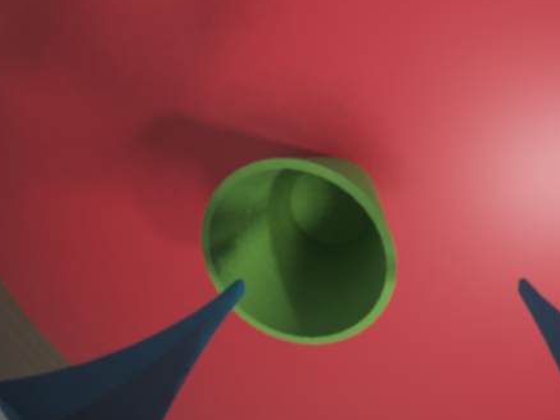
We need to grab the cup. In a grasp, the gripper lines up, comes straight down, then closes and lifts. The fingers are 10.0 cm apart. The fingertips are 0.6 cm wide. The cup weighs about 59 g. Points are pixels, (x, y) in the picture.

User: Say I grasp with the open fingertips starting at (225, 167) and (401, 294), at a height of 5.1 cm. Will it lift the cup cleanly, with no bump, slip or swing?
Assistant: Yes.
